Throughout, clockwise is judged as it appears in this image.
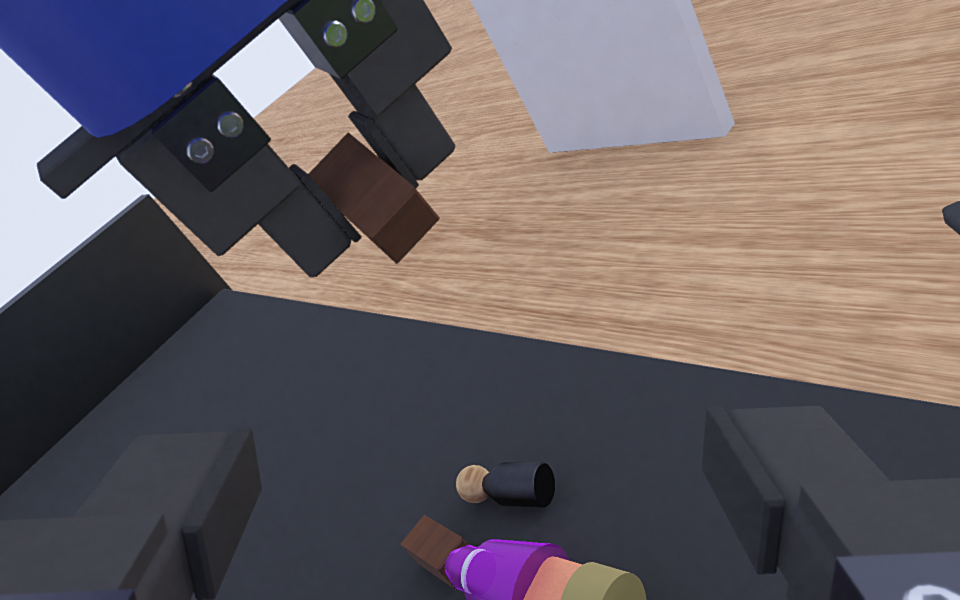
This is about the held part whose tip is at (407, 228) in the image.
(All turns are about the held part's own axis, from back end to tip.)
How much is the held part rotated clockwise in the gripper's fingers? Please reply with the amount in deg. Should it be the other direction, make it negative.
-6
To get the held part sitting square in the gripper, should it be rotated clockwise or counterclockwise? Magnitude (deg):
clockwise, 6 degrees
